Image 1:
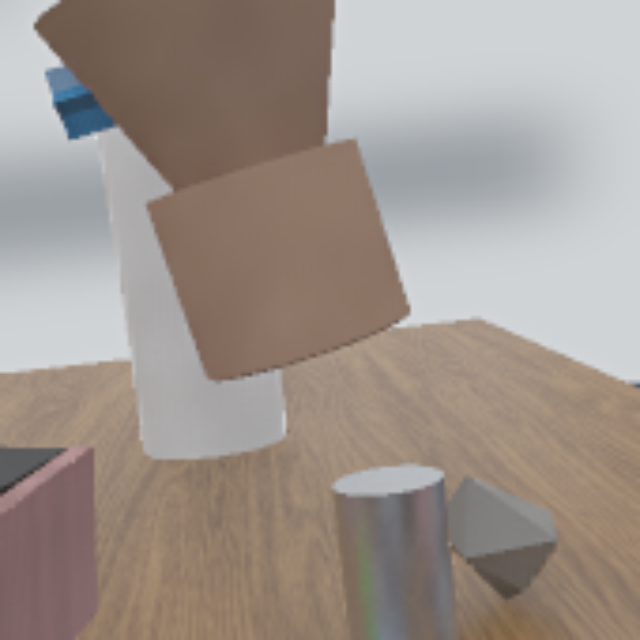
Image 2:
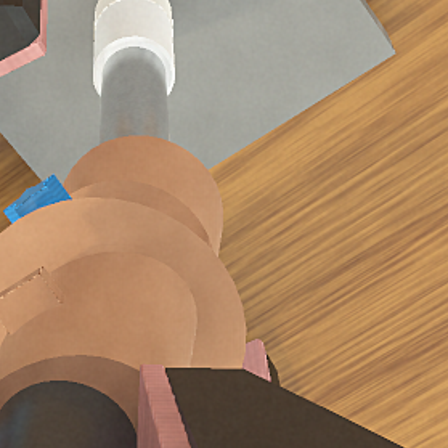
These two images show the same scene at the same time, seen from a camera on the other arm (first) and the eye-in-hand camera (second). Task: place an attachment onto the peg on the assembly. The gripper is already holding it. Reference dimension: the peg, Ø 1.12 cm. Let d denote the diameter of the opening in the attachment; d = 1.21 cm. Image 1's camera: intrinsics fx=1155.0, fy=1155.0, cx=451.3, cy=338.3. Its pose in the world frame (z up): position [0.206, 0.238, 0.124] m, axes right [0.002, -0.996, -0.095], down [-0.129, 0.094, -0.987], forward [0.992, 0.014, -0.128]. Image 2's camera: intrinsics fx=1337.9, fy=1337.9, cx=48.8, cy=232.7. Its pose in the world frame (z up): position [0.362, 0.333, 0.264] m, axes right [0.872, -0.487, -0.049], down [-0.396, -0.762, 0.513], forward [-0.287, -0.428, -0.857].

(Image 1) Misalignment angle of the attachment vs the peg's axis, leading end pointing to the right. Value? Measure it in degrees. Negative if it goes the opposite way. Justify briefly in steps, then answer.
Leading end at [310, 344]
30 mm back along its center line: [213, 58]
If it were straight, that would be at [276, 46]
The difference has a component of 64.1 px to the left
At about 10.22 px/mm, that's 64.1 / 10.22 = 6.3 mm
Its rear end leans asin(6.3 / 30) = 12° that way, so its leading end points to the right
So: 12
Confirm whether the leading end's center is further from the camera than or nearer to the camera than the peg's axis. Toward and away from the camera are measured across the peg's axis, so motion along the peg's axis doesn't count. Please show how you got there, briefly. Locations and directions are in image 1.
Image 1: leading end at [310, 344], peg at [388, 479]
Image 2: leading end at [140, 214], peg at [135, 214]
Let g be the gap along the axis, d the offset away from image 1's camera, and s the offset to the right in image 1
s ≈ -6.4 mm
In image 1 it looks 14.5 mm out along the axis: 0.97 g + 0.24 d + 0.01 s = 14.5
In image 2 it looks 0.6 mm across the axis (right is positive): 0.84 d + 0.54 s = 0.6
Solving: g = 13.8 mm, d = 4.8 mm
So: Further
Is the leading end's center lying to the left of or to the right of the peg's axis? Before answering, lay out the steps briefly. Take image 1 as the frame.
Leading end at [310, 344], peg at [388, 479]
Gap along the axis ≈ 13.8 mm
Pushed straight on, it lands at [324, 475]
Its miss has a component of 62.4 px to the left
Scale that way ≈ 9.83 px/mm
Offset = 62.4 / 9.83 = 6.3 mm
So: Left
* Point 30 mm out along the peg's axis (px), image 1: [356, 179]
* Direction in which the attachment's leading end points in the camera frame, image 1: [0.30, 0.94, 0.15]
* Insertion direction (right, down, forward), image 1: [0.09, 0.99, 0.13]
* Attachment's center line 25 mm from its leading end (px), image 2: [116, 288]
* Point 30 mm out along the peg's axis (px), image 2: [137, 334]
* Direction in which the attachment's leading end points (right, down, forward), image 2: [0.17, -0.35, 0.92]
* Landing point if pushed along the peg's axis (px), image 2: [139, 165]
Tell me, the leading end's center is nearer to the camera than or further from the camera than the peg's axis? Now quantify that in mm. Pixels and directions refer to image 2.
8.0 mm nearer
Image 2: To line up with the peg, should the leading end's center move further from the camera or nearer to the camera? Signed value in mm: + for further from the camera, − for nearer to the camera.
8.0
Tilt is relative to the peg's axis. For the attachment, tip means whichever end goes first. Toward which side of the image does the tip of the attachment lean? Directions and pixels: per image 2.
Right
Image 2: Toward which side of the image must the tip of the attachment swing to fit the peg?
Left
